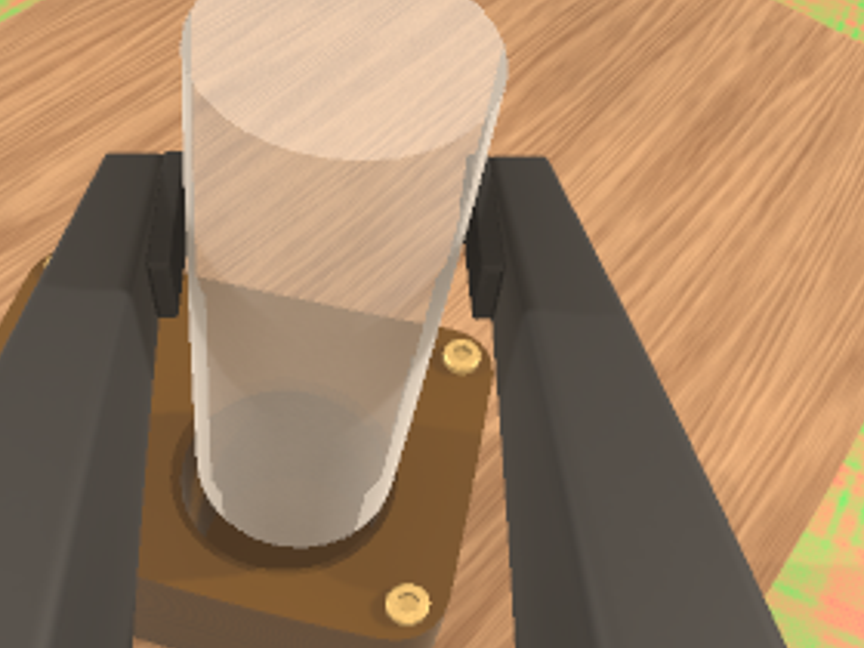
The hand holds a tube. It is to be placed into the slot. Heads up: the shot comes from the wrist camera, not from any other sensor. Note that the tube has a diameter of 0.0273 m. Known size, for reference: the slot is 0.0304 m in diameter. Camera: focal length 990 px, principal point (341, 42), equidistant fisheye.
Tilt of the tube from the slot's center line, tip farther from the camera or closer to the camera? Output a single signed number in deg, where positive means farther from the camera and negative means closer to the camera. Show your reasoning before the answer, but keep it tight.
Tip at (295, 461)
50 mm back along its center line: (323, 234)
If it were straight, that would be at (285, 232)
The difference has a component of 3.0 px closer to the camera
At about 7.61 px/mm, that's 3.0 / 7.61 = 0.4 mm
Its rear end leans asin(0.4 / 50) = 0° that way
Final answer: 0
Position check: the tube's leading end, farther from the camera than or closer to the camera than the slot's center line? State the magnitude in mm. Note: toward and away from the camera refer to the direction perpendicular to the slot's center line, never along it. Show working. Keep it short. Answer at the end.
Tip at (295, 461), slot at (283, 472)
Gap along the axis ≈ 7.3 mm
Pushed straight in, it lands at (296, 483)
Its miss has a component of 11.9 px closer to the camera
Scale that way ≈ 6.0 px/mm
Offset = 11.9 / 6.0 = 2.0 mm
Final answer: closer, 2.0 mm
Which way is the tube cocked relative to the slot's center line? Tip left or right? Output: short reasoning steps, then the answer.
Tip at (295, 461)
50 mm back along its center line: (323, 234)
If it were straight, that would be at (285, 232)
The difference has a component of 37.0 px right
At about 10.02 px/mm, that's 37.0 / 10.02 = 3.7 mm
Its rear end leans asin(3.7 / 50) = 4° that way, so its tip points left
Final answer: left
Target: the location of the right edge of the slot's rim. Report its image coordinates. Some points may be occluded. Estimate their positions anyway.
(387, 465)
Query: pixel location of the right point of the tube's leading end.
(382, 458)
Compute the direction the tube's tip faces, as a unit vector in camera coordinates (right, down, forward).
[-0.09, 0.78, 0.62]
